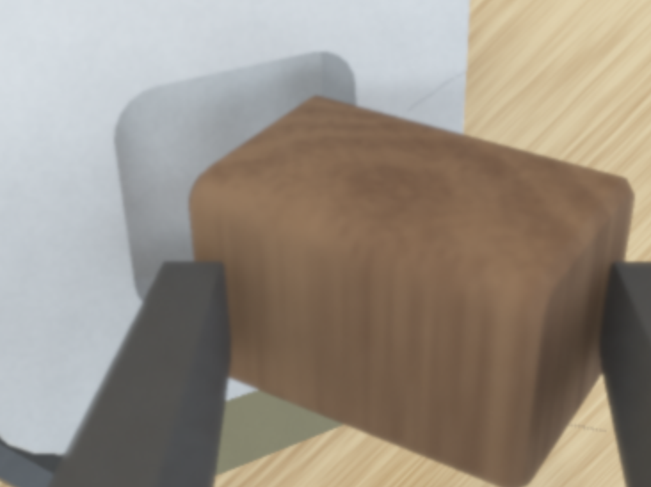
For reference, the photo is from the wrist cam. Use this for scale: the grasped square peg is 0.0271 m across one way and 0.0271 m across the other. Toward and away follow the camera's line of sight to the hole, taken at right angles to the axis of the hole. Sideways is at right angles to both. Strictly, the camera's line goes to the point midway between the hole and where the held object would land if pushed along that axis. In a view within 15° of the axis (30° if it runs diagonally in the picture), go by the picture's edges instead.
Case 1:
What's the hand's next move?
Tilt the grasped square peg's tail end 25° left and 18° to the near side, pivoting on its leading end. Move the grasped square peg 2.4 mm right. Then slide it straight in.
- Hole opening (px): (246, 185)
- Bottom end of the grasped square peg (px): (260, 230)
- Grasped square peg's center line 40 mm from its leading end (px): (576, 335)
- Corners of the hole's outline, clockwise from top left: (107, 96), (355, 42), (357, 257), (140, 324)
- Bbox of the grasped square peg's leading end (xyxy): [186, 95, 319, 368]
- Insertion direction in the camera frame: [-0.50, -0.49, 0.72]
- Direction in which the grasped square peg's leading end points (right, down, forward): [-0.86, -0.29, 0.41]
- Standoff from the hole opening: 7.1 mm
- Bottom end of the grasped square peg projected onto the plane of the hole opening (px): (236, 203)
